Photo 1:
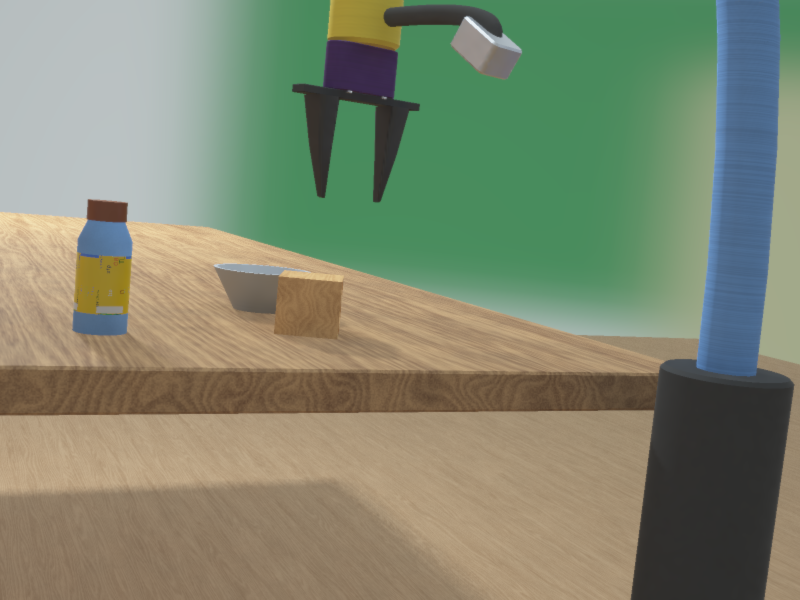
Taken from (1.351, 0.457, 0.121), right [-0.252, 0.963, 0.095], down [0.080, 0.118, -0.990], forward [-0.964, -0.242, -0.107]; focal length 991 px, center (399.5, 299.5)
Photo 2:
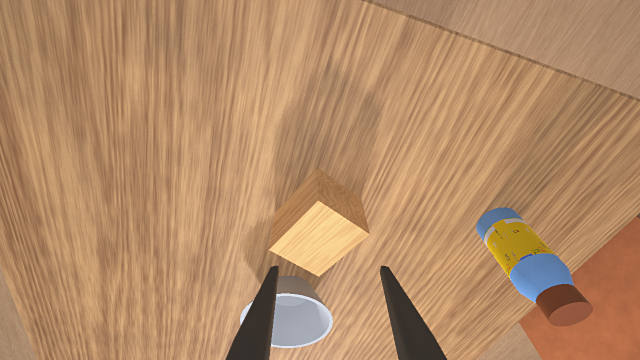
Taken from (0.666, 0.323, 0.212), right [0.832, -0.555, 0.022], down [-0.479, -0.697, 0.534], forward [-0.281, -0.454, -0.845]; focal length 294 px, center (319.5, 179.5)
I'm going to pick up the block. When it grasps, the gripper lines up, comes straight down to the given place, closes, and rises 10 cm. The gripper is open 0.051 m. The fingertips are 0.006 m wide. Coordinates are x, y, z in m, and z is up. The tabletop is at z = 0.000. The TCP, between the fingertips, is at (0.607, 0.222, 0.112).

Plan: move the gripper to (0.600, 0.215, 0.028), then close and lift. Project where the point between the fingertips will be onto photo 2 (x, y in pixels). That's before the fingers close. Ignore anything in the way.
(321, 191)

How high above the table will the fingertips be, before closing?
0.028 m

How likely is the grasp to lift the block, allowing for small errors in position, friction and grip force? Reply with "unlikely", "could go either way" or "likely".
unlikely

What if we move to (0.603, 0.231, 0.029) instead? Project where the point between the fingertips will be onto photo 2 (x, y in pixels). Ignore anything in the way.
(312, 175)

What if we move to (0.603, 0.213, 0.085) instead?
(330, 245)
